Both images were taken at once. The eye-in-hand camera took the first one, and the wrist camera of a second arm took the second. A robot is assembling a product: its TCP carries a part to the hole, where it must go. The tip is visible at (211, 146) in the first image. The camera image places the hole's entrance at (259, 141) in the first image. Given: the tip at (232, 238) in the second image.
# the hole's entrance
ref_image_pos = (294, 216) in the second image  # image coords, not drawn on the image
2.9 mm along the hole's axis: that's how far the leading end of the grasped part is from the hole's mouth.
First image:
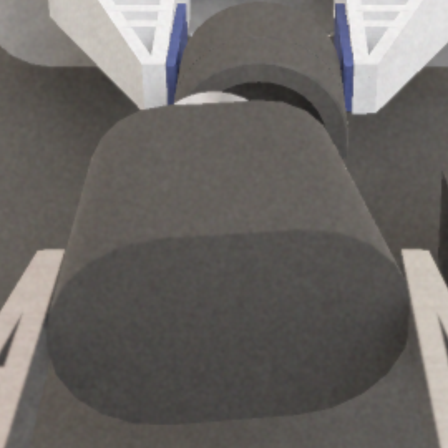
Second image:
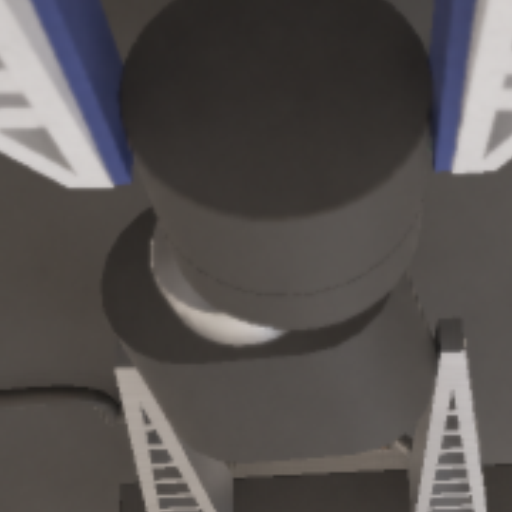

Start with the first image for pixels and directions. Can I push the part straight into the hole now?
Not yet. Tilt the part's back end 6.1° left, pivoting on its tip. Shift the part 8 mm right. Then push it straight in.
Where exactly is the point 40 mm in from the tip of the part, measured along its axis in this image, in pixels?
(229, 308)
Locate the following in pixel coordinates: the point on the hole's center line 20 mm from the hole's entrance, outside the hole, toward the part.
(257, 211)
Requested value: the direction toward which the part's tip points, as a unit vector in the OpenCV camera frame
[-0.11, -0.44, 0.89]
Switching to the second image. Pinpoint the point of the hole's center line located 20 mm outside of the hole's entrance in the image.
(305, 292)
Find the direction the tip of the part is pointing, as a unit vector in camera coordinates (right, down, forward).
[-0.09, -0.39, -0.92]
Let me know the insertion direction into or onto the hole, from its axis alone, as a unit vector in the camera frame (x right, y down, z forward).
[0.01, -0.40, -0.92]
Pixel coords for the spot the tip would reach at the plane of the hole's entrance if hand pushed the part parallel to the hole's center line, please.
(229, 226)
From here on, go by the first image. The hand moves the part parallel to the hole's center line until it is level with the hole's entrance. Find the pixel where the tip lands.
(212, 136)
